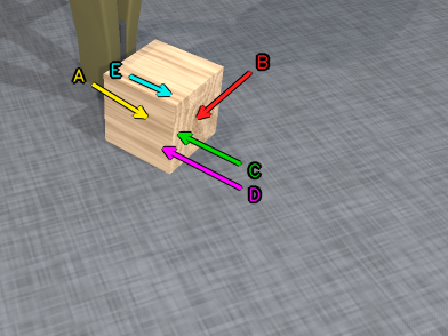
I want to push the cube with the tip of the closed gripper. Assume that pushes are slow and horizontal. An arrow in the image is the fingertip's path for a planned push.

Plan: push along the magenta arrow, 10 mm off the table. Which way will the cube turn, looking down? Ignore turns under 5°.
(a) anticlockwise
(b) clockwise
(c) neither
b
